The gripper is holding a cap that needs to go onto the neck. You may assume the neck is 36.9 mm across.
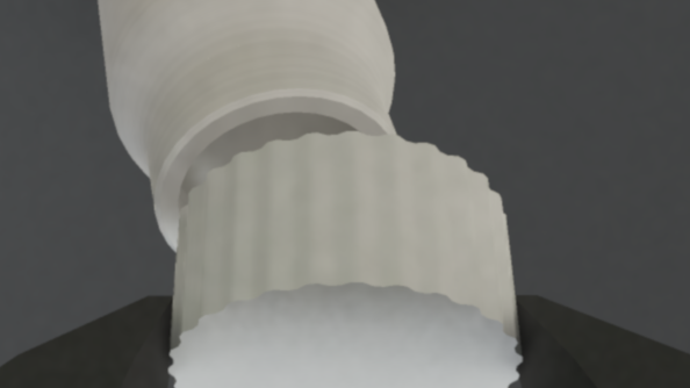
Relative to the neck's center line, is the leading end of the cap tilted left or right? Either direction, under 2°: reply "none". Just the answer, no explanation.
right
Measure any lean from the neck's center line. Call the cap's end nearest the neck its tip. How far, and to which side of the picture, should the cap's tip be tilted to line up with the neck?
13° to the left
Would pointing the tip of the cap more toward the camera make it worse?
Yes
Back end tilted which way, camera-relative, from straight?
Away from the camera.
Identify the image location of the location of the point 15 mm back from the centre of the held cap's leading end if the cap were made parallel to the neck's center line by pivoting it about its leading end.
[365, 316]
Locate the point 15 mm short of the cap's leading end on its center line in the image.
[342, 333]
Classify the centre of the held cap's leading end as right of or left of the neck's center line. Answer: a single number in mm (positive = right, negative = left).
+6
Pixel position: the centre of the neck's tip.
[282, 197]
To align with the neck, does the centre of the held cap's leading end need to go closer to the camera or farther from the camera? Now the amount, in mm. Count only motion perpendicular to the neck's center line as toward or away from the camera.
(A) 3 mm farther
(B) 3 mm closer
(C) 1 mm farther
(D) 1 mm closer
A
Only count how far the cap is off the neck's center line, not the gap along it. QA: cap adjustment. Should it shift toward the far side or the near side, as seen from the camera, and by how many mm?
Far side, 3 mm
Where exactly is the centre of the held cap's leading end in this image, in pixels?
[340, 235]
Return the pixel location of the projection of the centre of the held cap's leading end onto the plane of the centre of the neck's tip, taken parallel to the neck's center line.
[321, 172]
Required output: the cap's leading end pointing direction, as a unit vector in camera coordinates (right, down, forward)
[0.01, -0.85, 0.52]
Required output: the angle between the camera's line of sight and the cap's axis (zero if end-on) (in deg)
56
